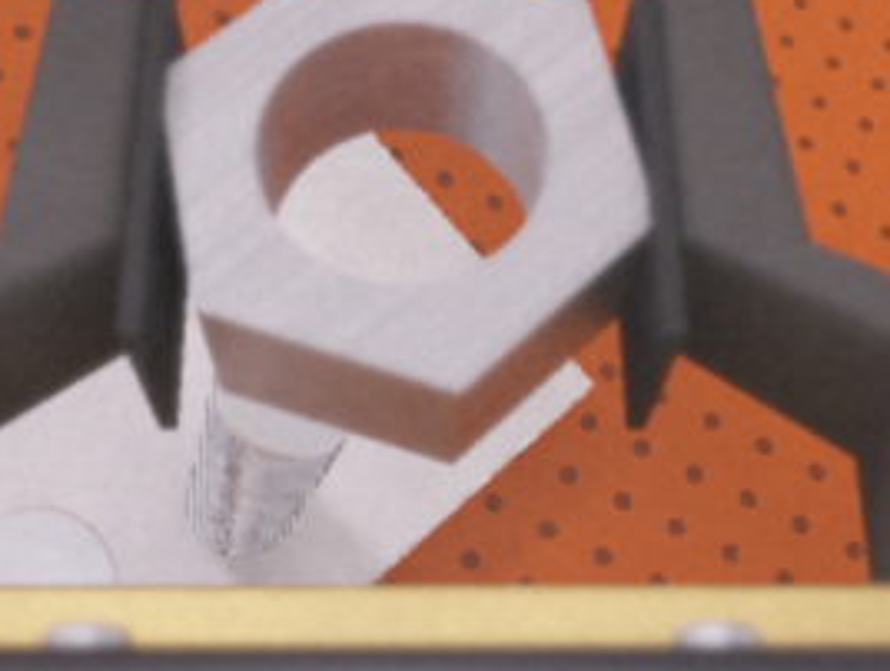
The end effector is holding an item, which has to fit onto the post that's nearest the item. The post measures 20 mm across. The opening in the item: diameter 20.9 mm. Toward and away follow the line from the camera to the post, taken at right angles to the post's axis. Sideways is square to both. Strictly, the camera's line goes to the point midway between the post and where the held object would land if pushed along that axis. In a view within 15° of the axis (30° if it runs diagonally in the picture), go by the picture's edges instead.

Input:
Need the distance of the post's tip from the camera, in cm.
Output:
19.8 cm
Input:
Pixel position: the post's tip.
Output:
[291, 383]
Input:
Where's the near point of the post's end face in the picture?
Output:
[261, 448]
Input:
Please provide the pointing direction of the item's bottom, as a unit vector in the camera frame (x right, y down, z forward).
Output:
[0.00, 0.49, 0.87]
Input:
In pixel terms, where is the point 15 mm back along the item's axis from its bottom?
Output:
[401, 158]
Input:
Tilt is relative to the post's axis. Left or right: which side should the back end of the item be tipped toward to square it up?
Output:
Right
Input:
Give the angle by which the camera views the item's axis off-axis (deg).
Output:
24°
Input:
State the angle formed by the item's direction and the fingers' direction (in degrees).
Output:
90°
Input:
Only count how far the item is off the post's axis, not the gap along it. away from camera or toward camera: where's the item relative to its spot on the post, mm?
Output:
toward camera, 8.5 mm
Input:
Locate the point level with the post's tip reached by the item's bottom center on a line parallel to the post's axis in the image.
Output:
[293, 458]
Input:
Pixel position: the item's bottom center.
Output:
[401, 244]
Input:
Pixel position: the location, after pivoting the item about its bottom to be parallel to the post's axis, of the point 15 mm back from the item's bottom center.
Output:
[438, 171]
